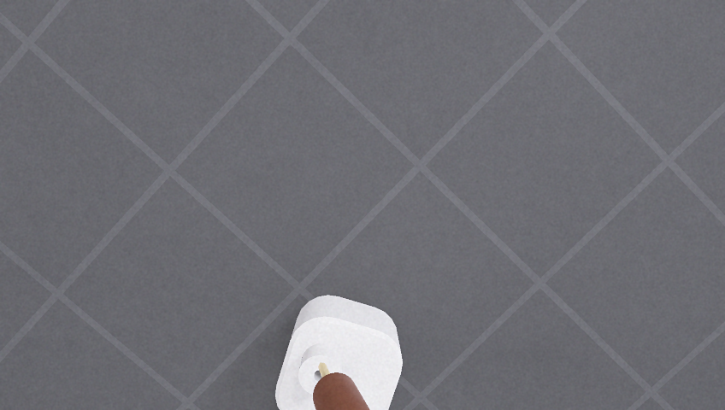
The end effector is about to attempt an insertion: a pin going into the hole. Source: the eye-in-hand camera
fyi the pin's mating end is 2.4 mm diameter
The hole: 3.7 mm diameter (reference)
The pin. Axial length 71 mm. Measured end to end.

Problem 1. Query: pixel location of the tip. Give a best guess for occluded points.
[320, 362]

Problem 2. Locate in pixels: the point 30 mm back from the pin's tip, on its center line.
[338, 403]

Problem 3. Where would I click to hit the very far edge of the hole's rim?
[319, 381]

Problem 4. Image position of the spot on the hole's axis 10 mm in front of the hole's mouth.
[317, 393]

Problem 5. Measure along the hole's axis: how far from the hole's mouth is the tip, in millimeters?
4 mm

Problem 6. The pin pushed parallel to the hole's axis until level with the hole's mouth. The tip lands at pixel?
[321, 357]

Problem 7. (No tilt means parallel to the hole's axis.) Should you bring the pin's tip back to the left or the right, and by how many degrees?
The right, 10.7°

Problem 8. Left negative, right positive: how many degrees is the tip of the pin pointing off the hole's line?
-10.7°

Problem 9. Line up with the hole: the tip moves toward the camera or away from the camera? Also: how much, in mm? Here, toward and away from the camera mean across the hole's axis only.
away, 6 mm

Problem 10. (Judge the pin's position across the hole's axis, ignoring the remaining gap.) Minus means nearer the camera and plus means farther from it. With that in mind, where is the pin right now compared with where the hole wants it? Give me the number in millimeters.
-6 mm

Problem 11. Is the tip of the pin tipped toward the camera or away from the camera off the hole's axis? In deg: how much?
away, 10.2°

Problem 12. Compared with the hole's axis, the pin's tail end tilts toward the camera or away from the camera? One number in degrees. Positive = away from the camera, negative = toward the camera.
-10.2
